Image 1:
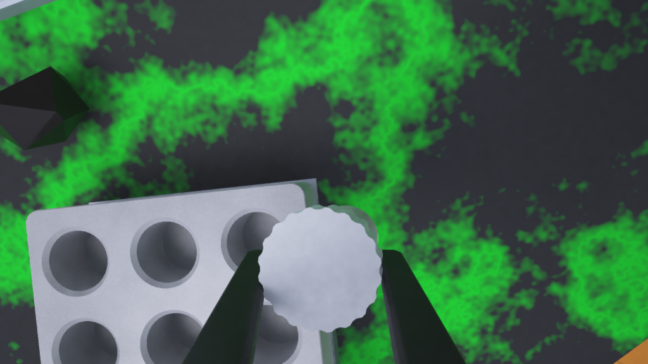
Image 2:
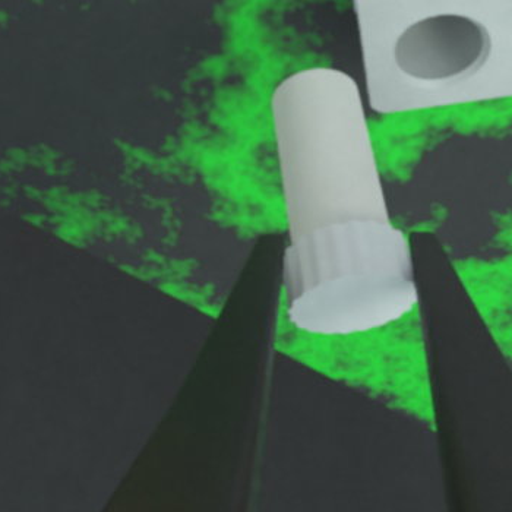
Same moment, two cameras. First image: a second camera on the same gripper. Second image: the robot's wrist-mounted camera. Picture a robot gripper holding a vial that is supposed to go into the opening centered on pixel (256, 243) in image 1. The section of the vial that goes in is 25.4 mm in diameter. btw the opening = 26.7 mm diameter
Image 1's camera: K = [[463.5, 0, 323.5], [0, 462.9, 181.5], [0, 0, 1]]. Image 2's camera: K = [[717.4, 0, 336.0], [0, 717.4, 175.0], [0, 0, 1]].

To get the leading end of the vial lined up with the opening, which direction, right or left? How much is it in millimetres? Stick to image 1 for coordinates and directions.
38.1 mm left
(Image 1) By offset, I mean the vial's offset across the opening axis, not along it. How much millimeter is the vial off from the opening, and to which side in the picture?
38.1 mm to the right
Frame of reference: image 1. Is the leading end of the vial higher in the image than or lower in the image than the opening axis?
Higher
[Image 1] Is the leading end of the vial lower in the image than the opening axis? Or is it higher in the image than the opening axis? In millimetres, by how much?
4.3 mm higher
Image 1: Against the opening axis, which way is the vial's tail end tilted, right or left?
Left
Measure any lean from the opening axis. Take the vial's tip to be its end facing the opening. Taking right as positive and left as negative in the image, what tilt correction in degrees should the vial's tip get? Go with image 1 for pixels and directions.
-4.9°
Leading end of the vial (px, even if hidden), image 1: [346, 237]
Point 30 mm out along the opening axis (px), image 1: [238, 255]
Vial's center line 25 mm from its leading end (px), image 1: [338, 246]
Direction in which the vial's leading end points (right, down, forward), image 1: [0.15, 0.00, 0.99]
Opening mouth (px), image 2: [439, 53]
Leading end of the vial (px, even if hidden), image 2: [314, 97]
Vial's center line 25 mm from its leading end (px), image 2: [327, 164]
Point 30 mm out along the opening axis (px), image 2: [456, 130]
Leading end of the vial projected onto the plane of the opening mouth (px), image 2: [313, 72]
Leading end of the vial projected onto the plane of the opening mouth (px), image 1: [346, 234]
